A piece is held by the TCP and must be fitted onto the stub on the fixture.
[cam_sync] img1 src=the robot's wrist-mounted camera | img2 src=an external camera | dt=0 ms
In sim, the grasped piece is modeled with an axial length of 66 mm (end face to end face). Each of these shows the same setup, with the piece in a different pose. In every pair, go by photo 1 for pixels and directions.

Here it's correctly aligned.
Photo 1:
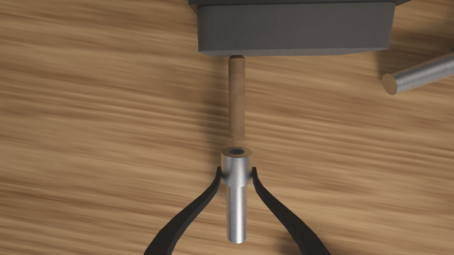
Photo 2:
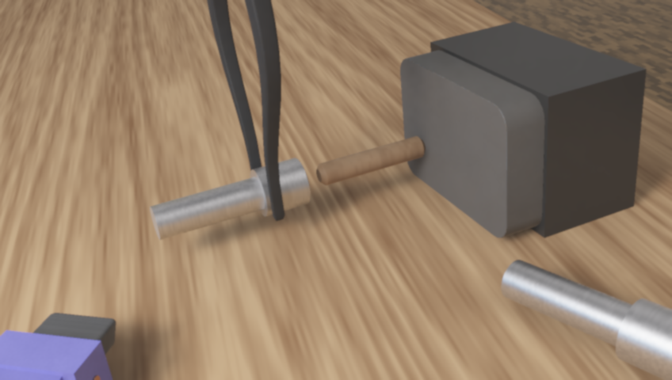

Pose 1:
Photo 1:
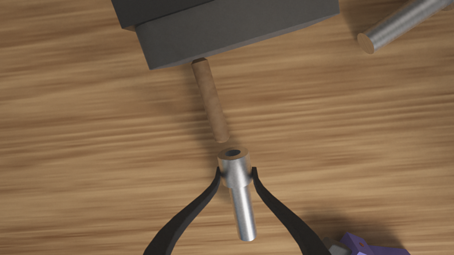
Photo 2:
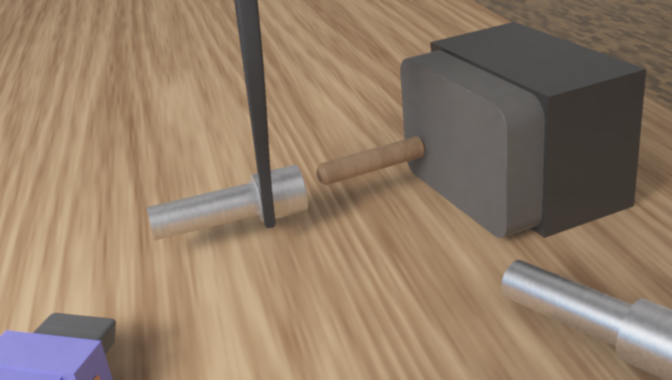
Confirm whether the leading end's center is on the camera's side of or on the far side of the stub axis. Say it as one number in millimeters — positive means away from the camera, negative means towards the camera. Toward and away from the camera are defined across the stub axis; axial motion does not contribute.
+0.8

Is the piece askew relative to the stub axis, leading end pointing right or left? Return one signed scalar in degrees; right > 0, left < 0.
+5.6
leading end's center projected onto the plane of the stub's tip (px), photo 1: (228, 138)
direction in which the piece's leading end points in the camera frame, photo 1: [-0.17, -0.94, -0.29]

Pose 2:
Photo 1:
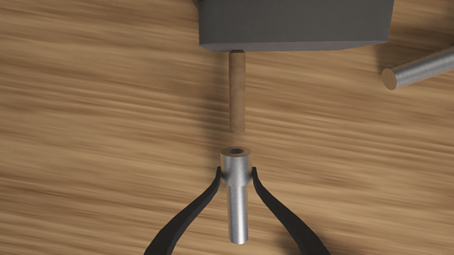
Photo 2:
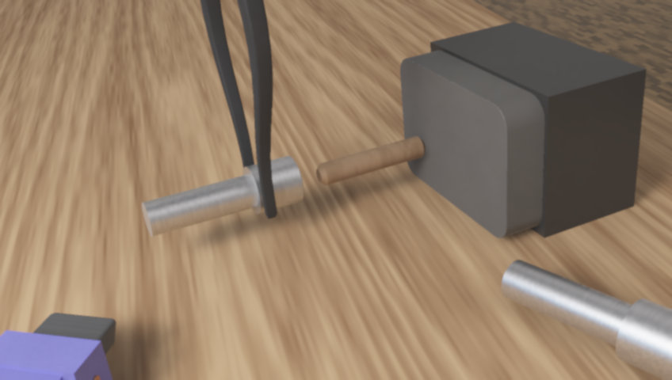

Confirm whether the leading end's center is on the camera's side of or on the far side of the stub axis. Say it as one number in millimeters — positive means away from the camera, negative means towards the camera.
-1.6

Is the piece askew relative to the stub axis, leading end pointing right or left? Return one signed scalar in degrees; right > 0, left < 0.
-1.7
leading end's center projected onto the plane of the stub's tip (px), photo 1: (235, 134)
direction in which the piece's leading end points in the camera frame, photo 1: [-0.04, -0.97, -0.23]

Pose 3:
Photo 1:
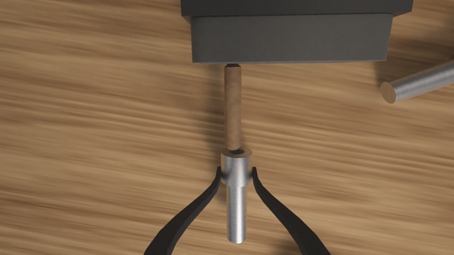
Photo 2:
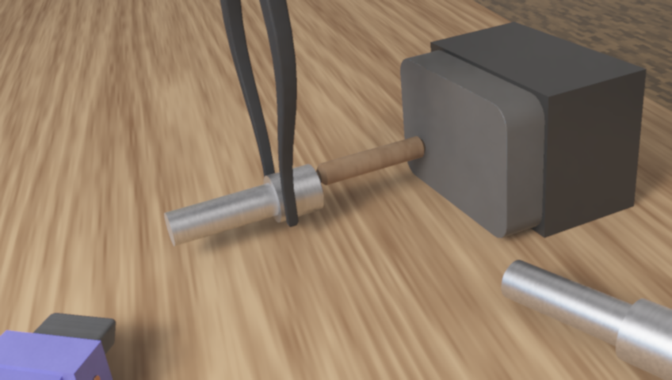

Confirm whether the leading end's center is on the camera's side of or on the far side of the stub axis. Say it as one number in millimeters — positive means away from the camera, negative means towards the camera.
+3.5

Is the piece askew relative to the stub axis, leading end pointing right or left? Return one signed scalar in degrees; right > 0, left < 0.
0.0
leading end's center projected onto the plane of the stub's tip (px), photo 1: (236, 146)
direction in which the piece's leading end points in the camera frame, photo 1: [-0.01, -0.97, -0.25]

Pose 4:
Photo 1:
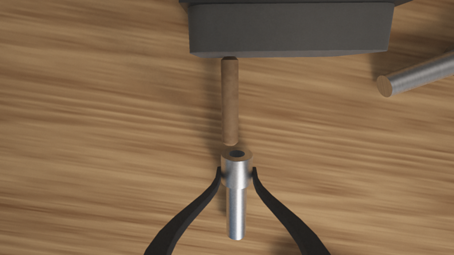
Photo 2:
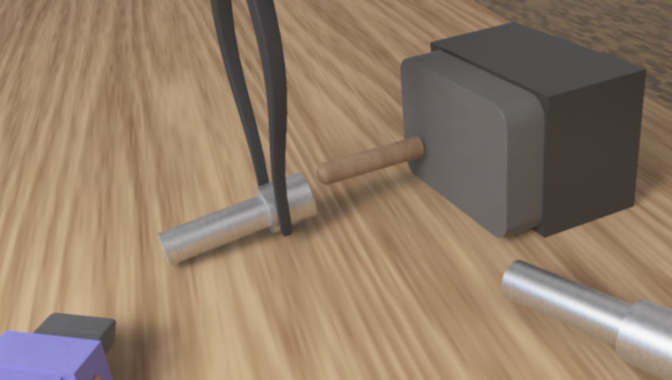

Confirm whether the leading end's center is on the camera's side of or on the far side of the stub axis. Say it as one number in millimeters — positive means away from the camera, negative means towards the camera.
+5.0

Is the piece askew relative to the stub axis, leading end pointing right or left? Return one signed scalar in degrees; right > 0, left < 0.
+0.4
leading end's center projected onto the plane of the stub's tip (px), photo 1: (236, 141)
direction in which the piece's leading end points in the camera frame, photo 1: [-0.01, -0.94, -0.34]
